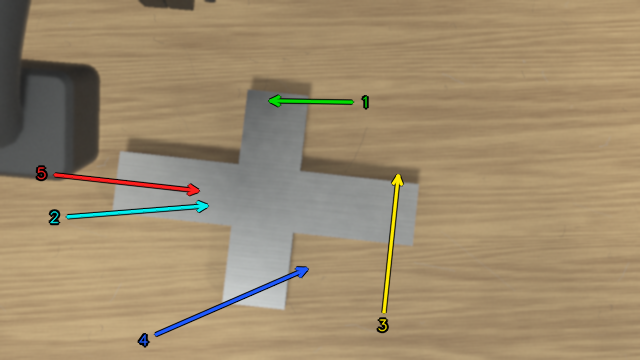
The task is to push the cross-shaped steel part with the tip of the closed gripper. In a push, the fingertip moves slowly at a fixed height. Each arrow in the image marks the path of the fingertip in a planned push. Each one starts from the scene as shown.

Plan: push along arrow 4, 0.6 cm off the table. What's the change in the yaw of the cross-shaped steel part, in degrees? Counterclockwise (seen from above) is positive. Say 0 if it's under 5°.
40

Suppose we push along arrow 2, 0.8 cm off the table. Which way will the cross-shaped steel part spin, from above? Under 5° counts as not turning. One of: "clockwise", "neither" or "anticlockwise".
neither

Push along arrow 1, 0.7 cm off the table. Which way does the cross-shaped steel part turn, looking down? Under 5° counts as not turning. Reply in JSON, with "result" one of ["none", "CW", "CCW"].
{"result": "CCW"}

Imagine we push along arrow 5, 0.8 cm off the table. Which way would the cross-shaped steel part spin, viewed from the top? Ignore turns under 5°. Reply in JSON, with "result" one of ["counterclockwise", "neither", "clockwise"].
{"result": "neither"}
